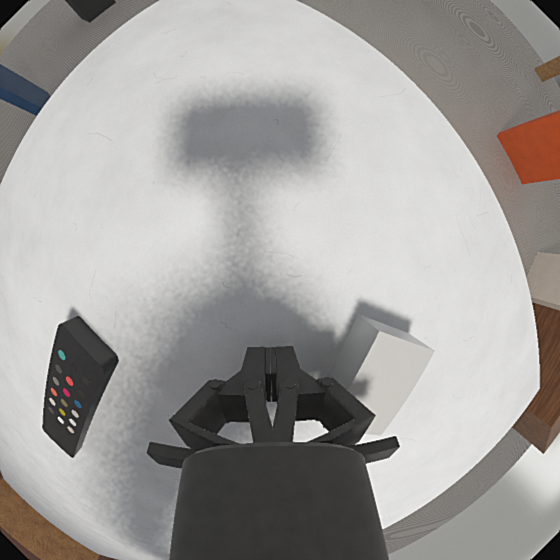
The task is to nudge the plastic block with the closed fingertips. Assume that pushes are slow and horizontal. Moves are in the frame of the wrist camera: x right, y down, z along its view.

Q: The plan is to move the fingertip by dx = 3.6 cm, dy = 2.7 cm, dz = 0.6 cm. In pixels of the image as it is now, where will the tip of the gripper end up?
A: [333, 400]

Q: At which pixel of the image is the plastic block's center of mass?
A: [372, 379]

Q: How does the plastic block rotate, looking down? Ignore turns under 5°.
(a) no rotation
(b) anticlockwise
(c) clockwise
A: b

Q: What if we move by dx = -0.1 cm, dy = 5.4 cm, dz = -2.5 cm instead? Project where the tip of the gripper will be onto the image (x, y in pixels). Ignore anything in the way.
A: [267, 470]
